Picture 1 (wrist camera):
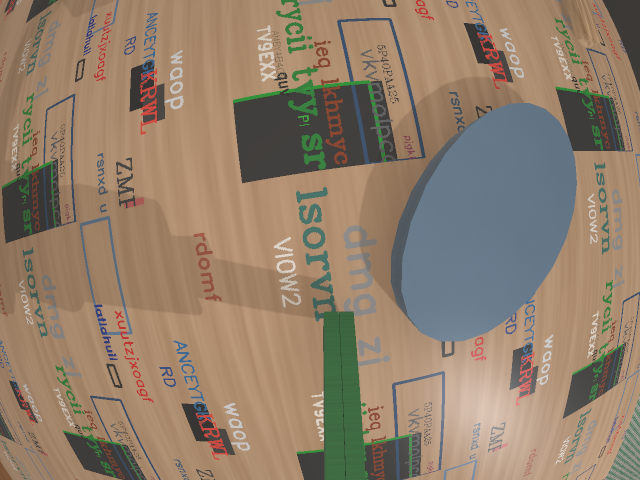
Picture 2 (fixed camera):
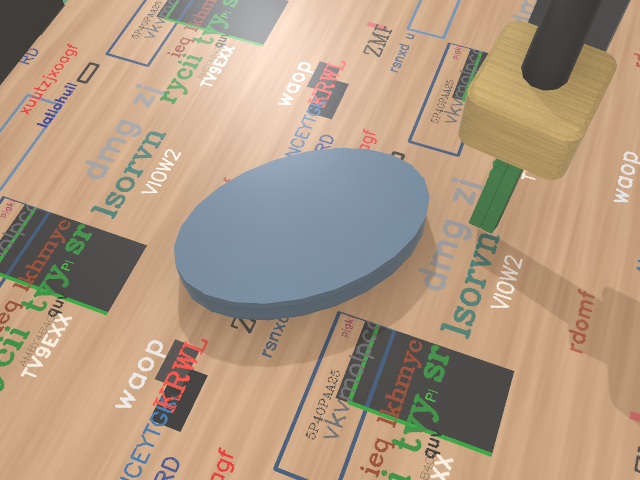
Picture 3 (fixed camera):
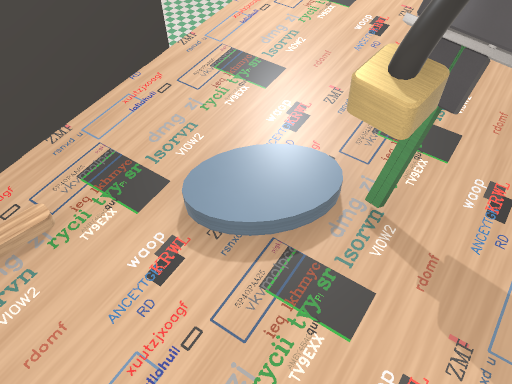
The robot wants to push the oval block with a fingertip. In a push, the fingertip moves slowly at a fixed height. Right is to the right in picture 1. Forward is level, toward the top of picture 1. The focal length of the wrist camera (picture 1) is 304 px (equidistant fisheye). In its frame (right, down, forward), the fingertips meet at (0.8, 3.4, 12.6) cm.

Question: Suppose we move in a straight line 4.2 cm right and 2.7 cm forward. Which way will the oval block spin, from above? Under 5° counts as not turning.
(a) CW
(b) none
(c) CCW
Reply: b
